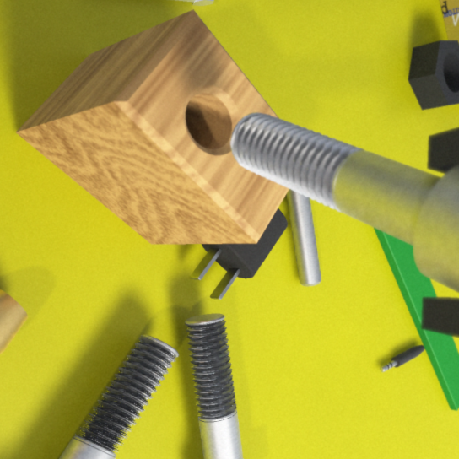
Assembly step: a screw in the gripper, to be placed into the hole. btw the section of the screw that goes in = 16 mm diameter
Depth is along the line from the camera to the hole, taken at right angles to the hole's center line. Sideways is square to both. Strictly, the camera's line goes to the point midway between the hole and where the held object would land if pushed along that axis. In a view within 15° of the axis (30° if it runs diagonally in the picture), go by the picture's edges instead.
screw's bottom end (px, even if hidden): (253, 140)
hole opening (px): (213, 120)
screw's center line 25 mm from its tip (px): (313, 165)
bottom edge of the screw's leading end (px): (255, 165)
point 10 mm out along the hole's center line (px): (235, 115)
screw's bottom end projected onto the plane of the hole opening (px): (211, 148)
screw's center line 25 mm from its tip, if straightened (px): (319, 128)
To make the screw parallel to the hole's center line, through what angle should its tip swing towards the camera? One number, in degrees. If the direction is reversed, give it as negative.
8
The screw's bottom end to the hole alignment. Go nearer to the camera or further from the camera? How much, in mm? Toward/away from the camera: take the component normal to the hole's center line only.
3.4 mm further
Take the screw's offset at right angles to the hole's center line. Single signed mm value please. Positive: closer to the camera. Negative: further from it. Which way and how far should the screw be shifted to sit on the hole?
-3.4
